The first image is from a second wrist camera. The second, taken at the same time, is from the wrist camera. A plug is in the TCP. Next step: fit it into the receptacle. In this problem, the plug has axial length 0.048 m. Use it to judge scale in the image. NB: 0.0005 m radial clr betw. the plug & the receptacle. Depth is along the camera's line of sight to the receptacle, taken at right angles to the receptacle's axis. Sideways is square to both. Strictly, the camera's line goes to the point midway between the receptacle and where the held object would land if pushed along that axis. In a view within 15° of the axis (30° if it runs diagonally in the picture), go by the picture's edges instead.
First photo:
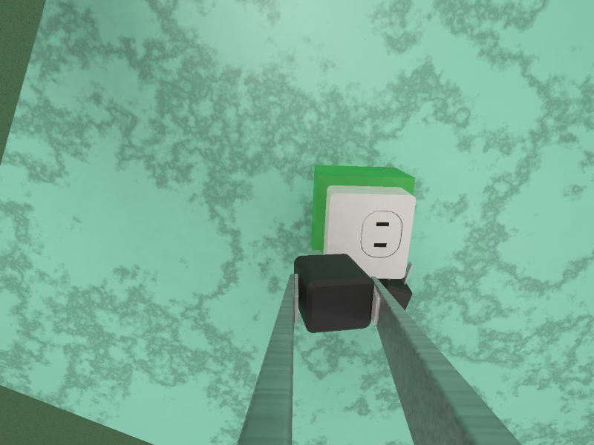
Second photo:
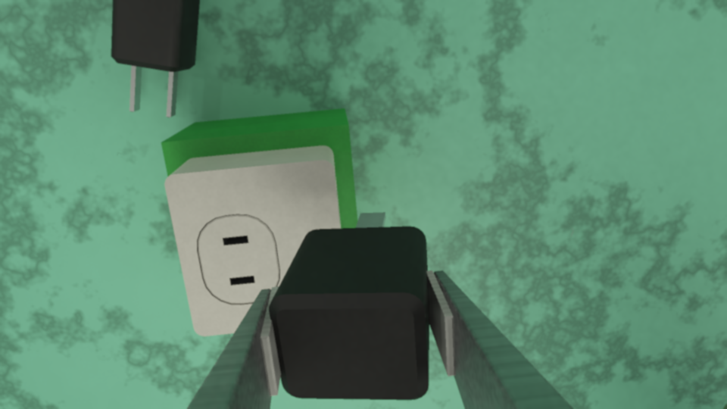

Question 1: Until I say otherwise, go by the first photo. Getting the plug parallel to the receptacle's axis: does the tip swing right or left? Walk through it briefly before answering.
Tip at (312, 262)
30 mm back along its center line: (328, 287)
If it were straight, that would be at (315, 291)
The difference has a component of 13.4 px right
At about 2.28 px/mm, that's 13.4 / 2.28 = 5.9 mm
Its back end leans asin(5.9 / 30) = 11° that way, so its tip points left
Final answer: right
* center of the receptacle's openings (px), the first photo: (381, 234)
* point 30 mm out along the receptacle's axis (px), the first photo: (396, 256)
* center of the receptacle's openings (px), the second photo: (239, 260)
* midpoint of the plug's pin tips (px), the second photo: (375, 237)
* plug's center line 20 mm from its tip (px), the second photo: (366, 276)
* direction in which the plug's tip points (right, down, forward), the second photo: [0.12, -0.37, 0.92]
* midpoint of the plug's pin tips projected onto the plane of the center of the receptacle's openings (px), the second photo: (369, 215)
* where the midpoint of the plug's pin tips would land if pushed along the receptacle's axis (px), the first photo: (311, 249)
